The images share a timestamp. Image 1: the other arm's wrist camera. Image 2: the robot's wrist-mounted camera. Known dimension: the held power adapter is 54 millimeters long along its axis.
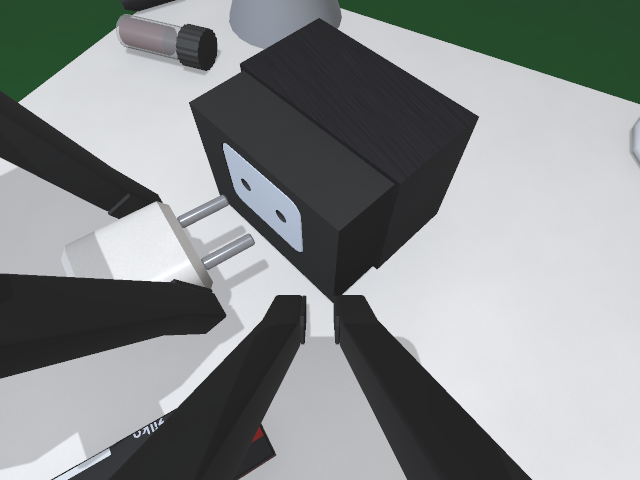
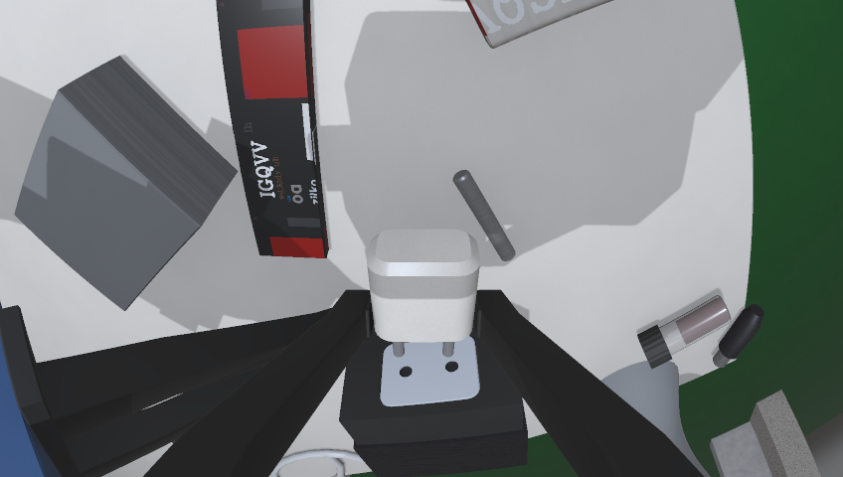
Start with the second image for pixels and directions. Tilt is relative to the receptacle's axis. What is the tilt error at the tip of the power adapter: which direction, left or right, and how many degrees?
Left, 11°
